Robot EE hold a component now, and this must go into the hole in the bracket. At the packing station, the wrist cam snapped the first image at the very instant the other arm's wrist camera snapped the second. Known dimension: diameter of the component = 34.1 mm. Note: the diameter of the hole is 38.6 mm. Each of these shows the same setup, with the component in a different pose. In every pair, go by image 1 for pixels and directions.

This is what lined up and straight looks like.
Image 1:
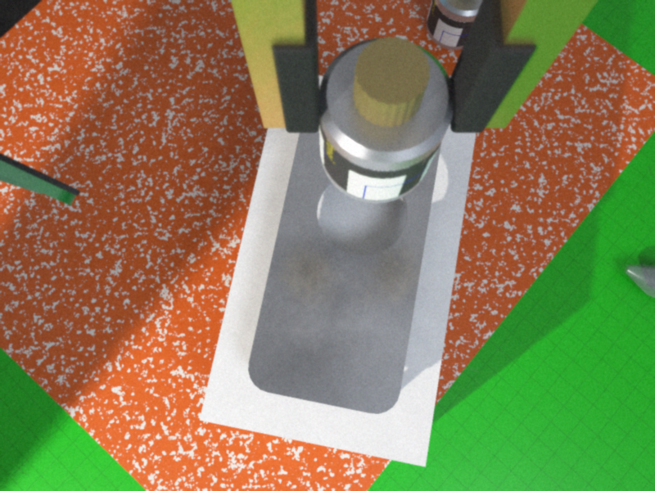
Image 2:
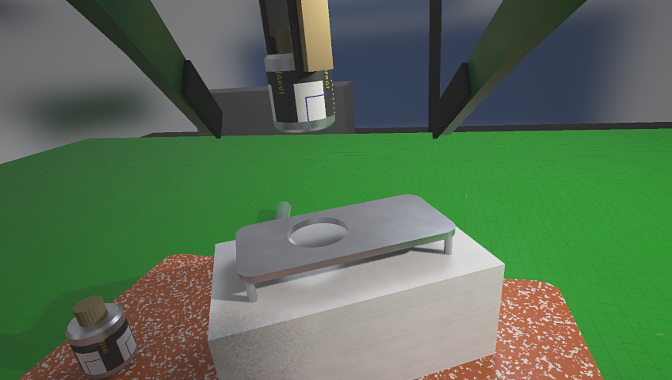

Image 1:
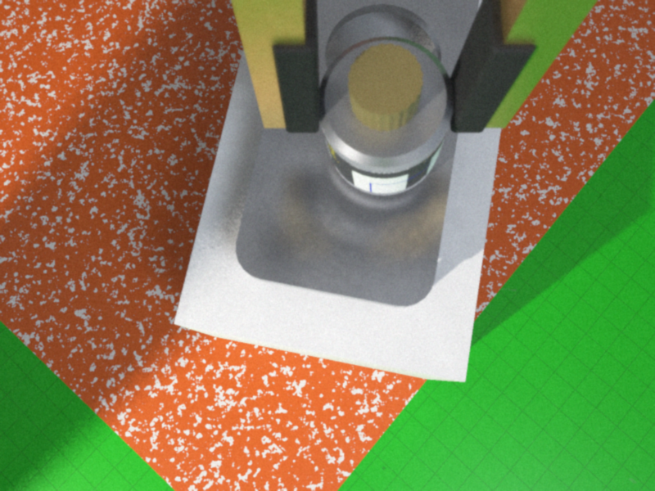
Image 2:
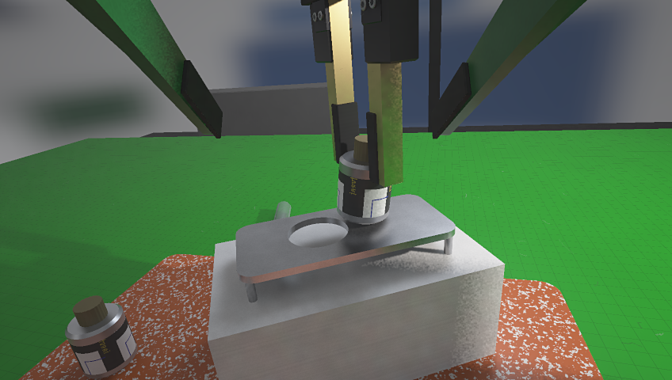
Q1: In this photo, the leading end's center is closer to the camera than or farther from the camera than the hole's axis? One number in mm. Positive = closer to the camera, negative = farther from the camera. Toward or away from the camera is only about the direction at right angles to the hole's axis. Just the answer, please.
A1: 31.9

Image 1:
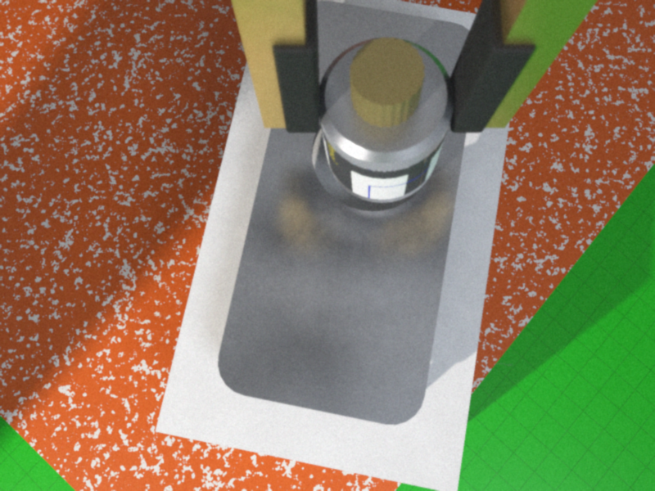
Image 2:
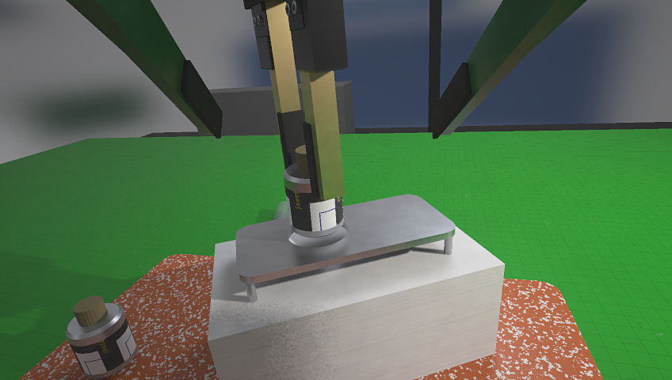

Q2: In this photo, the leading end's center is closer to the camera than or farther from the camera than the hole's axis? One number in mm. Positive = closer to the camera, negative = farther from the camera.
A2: 0.3

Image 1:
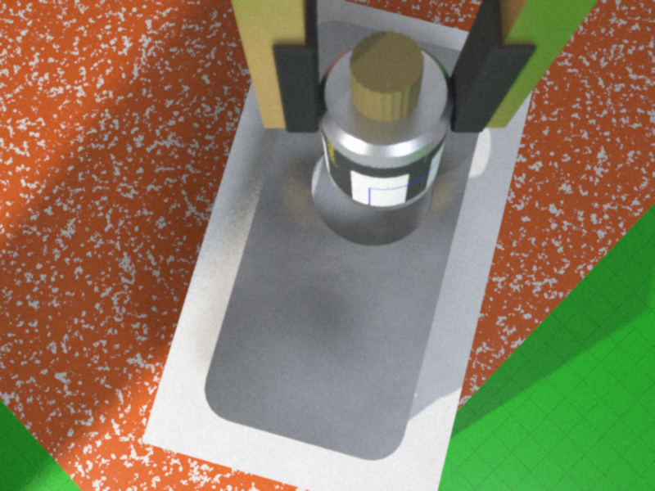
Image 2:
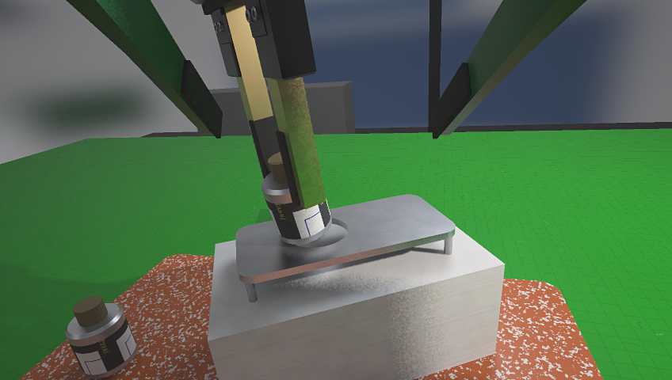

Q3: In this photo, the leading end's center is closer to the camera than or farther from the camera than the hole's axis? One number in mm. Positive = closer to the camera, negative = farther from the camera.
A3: -7.2

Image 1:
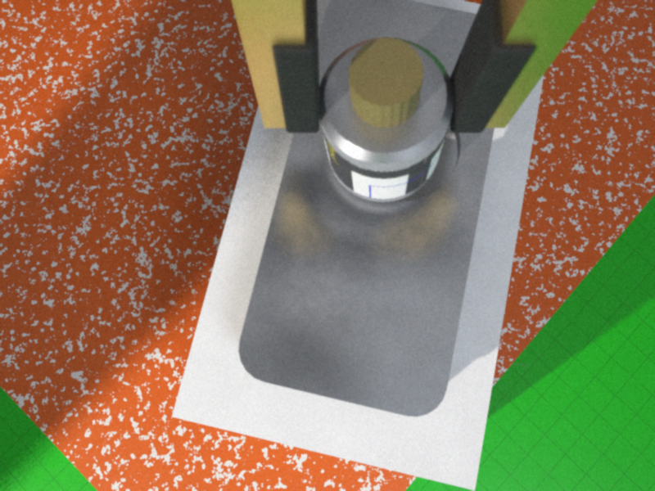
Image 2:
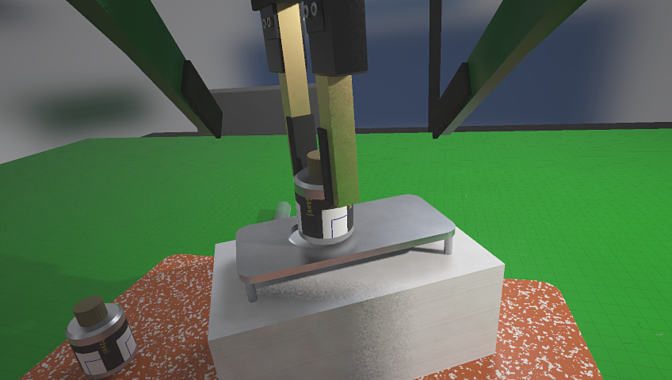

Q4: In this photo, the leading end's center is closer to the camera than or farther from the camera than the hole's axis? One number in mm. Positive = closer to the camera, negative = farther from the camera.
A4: 4.6
